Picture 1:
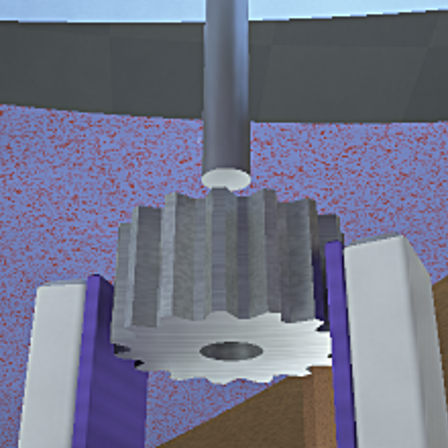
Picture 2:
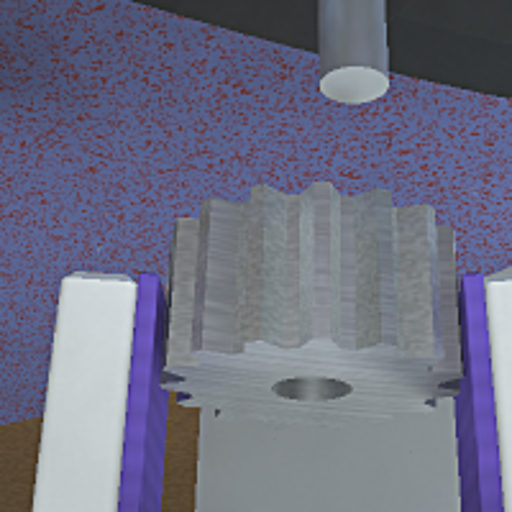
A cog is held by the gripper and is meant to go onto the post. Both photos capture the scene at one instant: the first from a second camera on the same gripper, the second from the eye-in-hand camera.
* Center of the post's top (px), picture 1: (226, 180)
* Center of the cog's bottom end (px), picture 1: (230, 237)
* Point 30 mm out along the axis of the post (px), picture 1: (225, 381)
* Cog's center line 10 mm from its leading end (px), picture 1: (231, 310)
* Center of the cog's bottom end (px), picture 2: (312, 246)
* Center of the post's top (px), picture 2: (354, 85)
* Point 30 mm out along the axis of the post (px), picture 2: (361, 366)
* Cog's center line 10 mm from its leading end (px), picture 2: (311, 337)
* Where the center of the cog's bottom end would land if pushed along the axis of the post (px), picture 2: (312, 130)
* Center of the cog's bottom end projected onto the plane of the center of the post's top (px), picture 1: (230, 145)
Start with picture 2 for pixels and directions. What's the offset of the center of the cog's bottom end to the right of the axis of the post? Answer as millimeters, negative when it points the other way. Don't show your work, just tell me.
-4
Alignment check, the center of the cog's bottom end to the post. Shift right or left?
Right
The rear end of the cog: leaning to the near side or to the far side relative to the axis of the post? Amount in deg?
0.0°
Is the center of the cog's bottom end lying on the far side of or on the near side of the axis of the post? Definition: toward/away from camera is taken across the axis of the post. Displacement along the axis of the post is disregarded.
Far side
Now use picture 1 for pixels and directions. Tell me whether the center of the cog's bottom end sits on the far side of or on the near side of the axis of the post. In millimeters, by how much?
Near side, 10 mm
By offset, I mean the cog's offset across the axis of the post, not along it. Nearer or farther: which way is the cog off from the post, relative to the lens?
Nearer
